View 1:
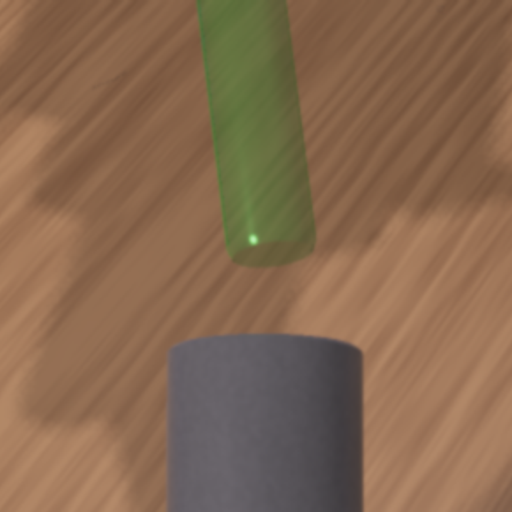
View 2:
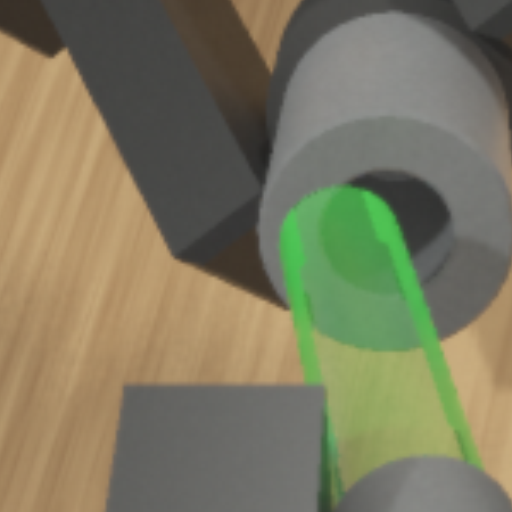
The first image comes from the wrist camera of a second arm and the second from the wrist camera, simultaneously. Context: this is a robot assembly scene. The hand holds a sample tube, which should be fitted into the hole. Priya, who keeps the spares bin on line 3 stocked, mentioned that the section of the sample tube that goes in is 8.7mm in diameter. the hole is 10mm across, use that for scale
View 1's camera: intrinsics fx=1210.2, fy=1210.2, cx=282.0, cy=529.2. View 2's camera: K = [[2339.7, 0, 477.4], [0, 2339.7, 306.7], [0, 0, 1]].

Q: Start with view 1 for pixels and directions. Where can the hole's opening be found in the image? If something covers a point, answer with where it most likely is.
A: (265, 350)
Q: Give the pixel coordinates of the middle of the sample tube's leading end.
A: (272, 254)
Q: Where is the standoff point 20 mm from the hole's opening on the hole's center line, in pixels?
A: (265, 150)
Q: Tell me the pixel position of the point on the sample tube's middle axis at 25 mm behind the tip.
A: (241, 5)
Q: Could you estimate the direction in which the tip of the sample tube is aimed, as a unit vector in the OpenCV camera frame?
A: [0.12, 0.99, -0.08]
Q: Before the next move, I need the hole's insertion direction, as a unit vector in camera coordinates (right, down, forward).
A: [0.00, 1.00, -0.02]
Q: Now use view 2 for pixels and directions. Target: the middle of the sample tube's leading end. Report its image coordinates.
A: (338, 240)
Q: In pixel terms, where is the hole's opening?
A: (387, 235)
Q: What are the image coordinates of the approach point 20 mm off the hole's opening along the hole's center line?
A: (380, 339)
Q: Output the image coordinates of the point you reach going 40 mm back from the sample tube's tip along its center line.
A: (403, 474)
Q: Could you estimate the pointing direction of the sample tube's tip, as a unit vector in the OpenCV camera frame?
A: [-0.14, -0.35, 0.93]
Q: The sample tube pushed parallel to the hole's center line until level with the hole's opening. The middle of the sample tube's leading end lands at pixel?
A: (343, 199)
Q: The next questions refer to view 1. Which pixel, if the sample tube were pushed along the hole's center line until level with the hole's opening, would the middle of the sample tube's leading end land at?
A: (272, 343)
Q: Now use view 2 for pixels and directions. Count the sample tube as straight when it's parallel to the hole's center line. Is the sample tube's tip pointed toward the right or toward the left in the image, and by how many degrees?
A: Toward the left, 7°
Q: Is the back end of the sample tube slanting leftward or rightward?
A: It slants rightward.
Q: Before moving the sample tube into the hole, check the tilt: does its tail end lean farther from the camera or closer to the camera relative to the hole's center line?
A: Closer
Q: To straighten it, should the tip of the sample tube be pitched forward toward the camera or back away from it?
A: The tip should be pitched forward toward the camera.
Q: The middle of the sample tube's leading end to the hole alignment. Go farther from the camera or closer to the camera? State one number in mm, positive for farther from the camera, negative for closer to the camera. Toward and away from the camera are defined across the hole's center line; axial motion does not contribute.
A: 2.5
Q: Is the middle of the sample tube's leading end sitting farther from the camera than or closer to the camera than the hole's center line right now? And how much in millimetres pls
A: Closer, 2.5 mm
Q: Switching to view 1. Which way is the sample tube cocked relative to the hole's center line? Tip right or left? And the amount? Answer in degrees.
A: Right, 7°
